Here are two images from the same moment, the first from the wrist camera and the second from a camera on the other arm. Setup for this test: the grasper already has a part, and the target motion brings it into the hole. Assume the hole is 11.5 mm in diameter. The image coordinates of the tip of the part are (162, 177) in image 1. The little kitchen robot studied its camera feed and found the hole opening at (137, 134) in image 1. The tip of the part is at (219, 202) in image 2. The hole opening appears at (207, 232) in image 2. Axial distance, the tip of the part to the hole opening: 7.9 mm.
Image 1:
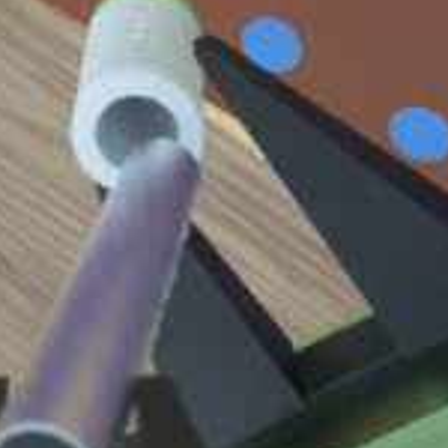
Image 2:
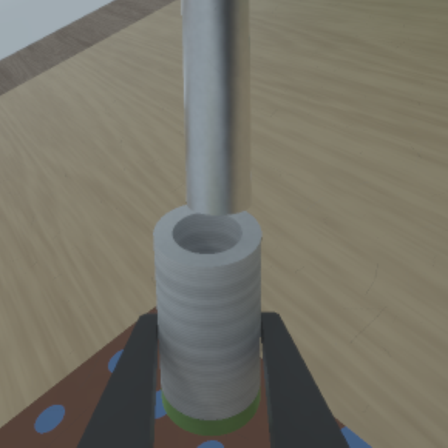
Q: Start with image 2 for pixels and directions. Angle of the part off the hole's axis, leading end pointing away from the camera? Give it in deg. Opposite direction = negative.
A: -12
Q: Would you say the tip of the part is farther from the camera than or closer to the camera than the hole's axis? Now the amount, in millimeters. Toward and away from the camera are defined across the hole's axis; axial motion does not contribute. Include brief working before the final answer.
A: Image 2: leading end at (219, 202), hole at (207, 232)
Image 1: leading end at (162, 177), hole at (137, 134)
Let g be the gap along the axis, d the offset away from image 2's camera, and s the offset to the right in image 2
s ≈ 2.0 mm
In image 2 it looks 4.4 mm out along the axis: 0.82 g + 0.58 d - 0.01 s = 4.4
In image 1 it looks 5.0 mm out along the axis: 0.45 g - 0.72 d - 0.53 s = 5.0
Solving: g = 7.9 mm, d = -3.5 mm
=> 3.5 mm closer
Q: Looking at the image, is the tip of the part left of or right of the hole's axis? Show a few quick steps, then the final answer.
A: Leading end at (219, 202), hole at (207, 232)
Gap along the axis ≈ 7.9 mm
Pushed straight in, it lands at (219, 245)
Its miss has a component of 12.2 px right
Scale that way ≈ 6.16 px/mm
Offset = 12.2 / 6.16 = 2.0 mm
=> right
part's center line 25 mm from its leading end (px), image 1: (133, 249)
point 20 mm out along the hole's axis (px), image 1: (130, 211)
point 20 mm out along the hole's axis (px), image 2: (204, 123)
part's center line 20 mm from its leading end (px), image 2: (216, 77)
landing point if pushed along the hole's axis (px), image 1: (163, 148)
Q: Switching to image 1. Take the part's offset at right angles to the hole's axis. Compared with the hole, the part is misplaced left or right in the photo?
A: Right
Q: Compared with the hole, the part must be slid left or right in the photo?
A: Left
